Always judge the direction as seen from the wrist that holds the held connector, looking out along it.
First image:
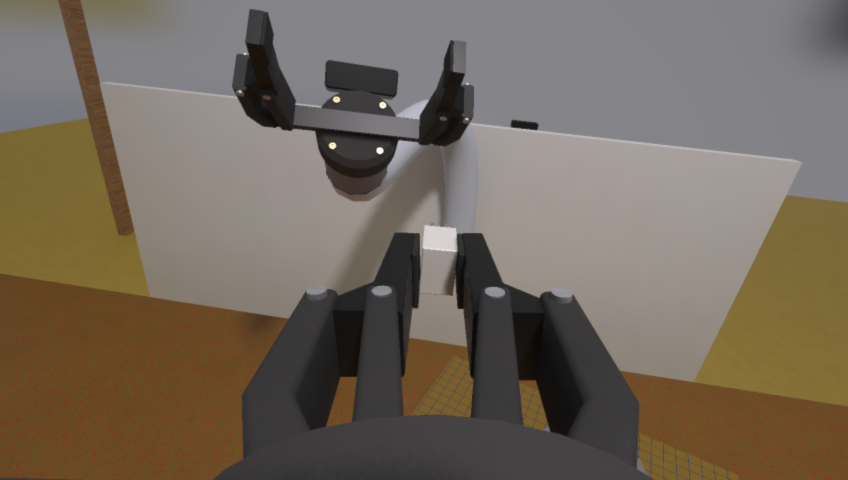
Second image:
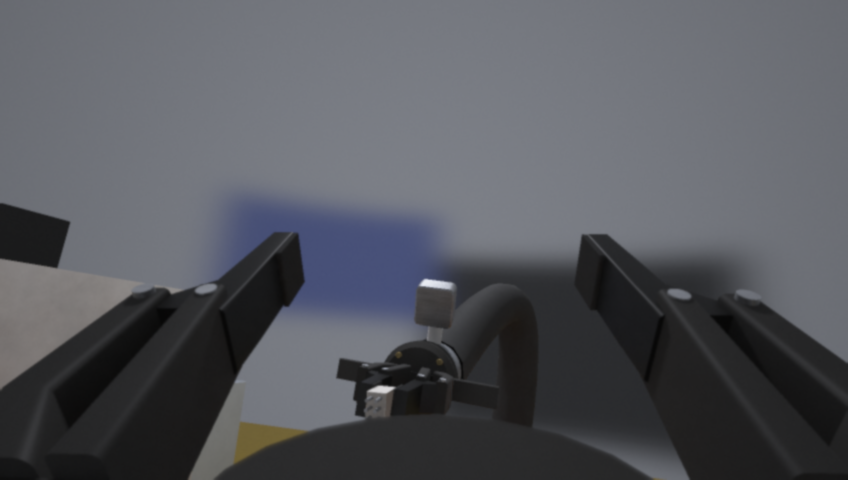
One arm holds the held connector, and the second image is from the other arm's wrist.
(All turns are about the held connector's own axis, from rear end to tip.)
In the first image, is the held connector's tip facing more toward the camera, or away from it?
away

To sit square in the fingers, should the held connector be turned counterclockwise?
yes

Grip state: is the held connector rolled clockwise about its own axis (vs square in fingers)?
yes
